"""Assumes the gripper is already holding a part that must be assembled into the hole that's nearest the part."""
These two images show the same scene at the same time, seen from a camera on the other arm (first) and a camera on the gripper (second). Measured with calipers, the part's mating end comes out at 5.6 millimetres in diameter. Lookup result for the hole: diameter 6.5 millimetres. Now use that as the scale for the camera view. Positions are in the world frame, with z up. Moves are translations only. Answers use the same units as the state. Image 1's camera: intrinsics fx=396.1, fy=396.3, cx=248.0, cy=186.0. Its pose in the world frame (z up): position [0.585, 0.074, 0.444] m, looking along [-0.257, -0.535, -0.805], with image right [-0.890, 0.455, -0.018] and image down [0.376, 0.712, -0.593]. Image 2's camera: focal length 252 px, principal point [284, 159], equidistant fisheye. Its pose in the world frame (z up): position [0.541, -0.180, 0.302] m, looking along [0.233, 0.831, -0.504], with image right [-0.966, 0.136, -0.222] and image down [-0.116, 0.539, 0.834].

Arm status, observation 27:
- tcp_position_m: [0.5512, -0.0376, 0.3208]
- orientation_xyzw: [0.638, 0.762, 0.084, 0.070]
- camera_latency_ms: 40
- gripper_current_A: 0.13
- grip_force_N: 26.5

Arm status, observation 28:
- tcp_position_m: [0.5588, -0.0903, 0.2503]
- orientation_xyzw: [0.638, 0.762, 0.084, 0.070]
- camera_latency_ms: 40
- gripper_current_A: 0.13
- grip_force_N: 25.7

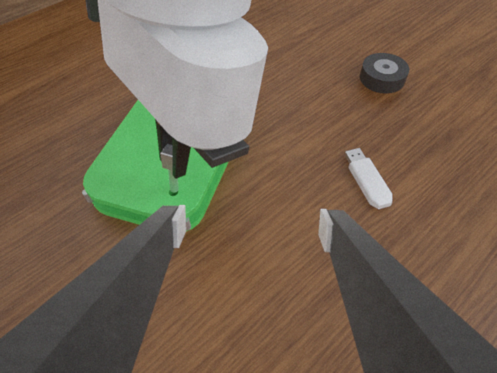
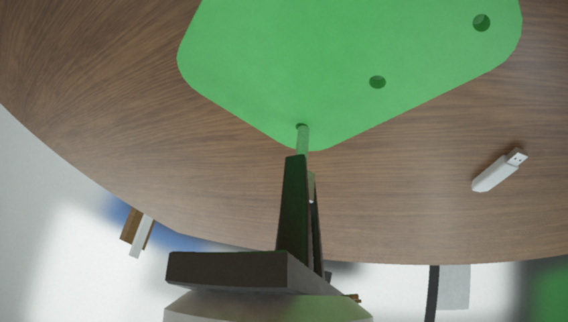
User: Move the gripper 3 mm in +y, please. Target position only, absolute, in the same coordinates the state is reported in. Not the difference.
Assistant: [0.5588, -0.0873, 0.2503]
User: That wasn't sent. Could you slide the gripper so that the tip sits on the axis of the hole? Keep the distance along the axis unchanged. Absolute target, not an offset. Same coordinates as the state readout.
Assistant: [0.5600, -0.0895, 0.2503]
